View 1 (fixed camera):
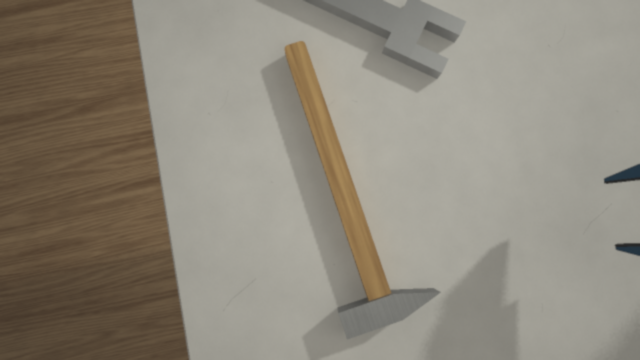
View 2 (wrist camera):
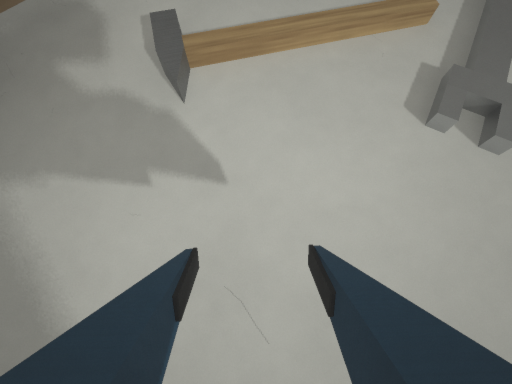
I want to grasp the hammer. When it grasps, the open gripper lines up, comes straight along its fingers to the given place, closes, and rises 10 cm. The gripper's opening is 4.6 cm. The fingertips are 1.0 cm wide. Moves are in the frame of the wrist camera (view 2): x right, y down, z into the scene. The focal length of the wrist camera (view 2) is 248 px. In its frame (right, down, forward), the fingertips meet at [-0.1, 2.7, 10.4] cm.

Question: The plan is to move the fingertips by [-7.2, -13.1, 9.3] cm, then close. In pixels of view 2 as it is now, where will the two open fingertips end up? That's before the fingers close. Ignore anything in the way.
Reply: [135, 61] and [193, 60]

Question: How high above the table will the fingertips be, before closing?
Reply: 1.5 cm

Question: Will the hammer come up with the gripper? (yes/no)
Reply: yes

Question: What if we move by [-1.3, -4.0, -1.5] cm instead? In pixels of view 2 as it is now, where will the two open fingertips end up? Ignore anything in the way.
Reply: [153, 157] and [281, 154]

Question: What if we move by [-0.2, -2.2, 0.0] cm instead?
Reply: [192, 204] and [302, 201]

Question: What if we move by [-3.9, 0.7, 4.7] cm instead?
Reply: [151, 249] and [227, 247]
